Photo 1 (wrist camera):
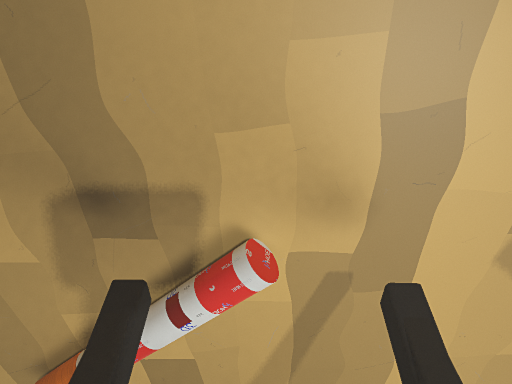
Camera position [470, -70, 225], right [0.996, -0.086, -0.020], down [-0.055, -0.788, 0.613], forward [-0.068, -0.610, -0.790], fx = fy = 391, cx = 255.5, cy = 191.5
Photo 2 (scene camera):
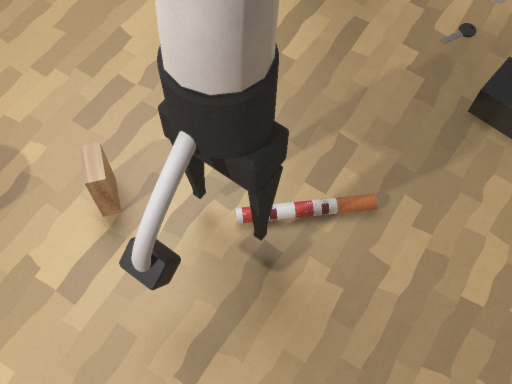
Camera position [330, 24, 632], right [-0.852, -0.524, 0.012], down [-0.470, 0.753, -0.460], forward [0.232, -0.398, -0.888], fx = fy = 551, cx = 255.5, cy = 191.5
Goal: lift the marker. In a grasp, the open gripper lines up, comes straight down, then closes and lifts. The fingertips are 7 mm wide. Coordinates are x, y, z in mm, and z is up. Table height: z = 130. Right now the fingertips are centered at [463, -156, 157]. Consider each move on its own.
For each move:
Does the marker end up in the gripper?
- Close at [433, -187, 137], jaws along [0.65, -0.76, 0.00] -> Yes
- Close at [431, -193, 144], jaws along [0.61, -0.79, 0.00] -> No
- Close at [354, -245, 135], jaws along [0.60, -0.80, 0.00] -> Yes
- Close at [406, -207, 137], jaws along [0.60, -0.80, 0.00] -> Yes
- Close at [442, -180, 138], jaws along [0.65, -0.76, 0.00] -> Yes
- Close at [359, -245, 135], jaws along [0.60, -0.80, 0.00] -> Yes
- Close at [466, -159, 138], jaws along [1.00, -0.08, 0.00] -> No
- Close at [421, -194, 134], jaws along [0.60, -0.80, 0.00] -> Yes
